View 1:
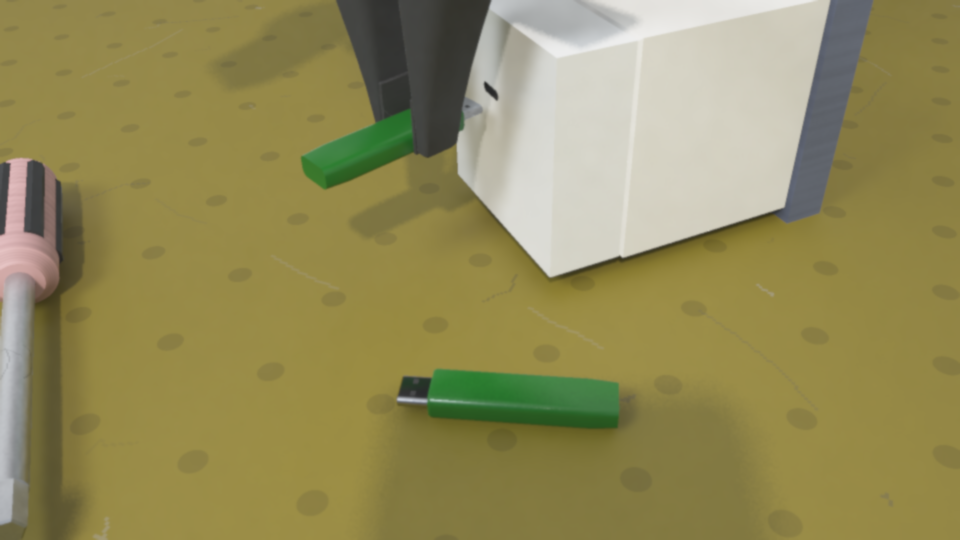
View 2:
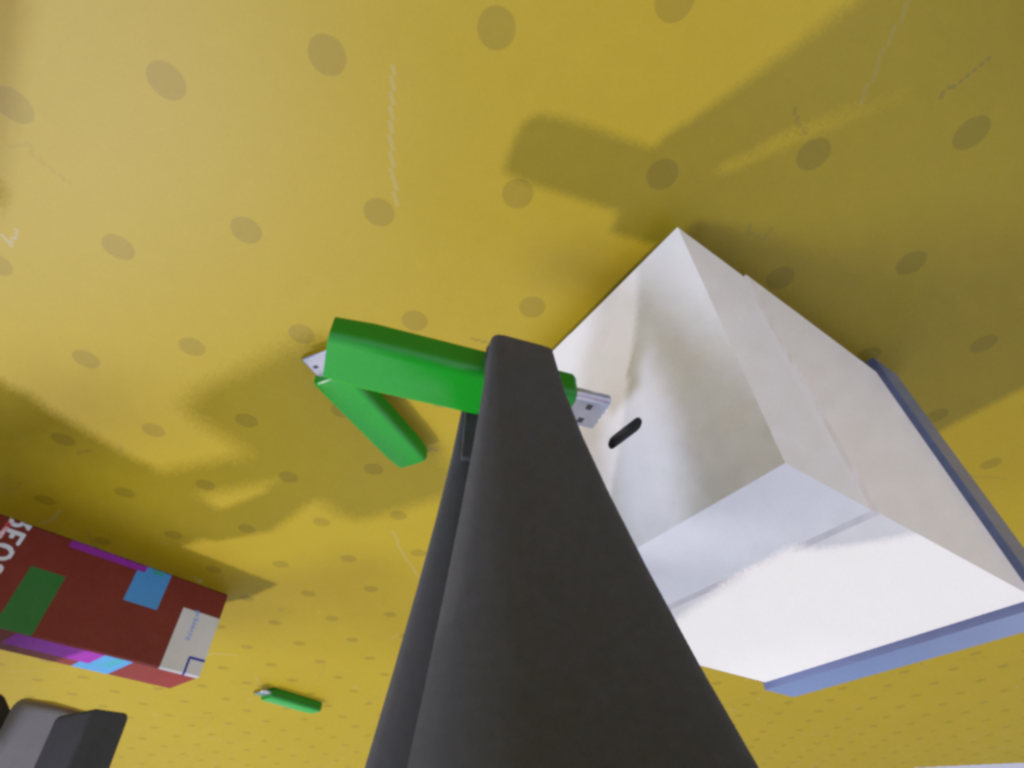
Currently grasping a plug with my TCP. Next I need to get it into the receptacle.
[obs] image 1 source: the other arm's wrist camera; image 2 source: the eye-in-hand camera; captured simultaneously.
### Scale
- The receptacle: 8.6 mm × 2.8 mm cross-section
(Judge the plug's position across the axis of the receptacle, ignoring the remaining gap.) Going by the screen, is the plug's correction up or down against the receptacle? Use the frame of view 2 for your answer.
The correction is down on the screen.

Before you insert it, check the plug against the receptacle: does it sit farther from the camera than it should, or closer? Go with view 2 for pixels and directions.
Farther

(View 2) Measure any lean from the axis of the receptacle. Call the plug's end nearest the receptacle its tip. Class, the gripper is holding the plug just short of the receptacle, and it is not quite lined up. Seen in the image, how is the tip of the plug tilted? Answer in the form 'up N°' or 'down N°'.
up 12°

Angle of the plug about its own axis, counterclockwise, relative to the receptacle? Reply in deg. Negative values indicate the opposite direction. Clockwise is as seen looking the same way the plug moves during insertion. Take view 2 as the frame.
-2

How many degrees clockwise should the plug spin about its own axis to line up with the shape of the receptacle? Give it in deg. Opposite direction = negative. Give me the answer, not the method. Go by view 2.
-2

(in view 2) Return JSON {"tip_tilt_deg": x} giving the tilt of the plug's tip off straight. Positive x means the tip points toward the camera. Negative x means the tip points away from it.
{"tip_tilt_deg": 11}

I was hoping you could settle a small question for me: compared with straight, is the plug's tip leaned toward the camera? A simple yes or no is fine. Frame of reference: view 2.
Yes
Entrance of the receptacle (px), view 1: (490, 91)
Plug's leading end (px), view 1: (472, 104)
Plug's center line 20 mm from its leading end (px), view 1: (409, 131)
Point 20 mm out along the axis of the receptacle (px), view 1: (417, 107)
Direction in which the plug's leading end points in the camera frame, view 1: [0.75, -0.42, 0.50]
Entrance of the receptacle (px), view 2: (624, 433)
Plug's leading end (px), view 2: (601, 412)
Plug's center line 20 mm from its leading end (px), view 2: (493, 386)
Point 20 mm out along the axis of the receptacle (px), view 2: (534, 389)
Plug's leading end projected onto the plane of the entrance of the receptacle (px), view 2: (622, 422)
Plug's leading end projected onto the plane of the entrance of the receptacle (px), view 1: (491, 99)

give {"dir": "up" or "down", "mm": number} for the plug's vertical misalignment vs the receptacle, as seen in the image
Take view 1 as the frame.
{"dir": "down", "mm": 2.2}

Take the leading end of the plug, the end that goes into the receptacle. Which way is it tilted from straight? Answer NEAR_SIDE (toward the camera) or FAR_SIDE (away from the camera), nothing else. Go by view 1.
FAR_SIDE

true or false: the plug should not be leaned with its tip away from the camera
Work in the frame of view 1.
true
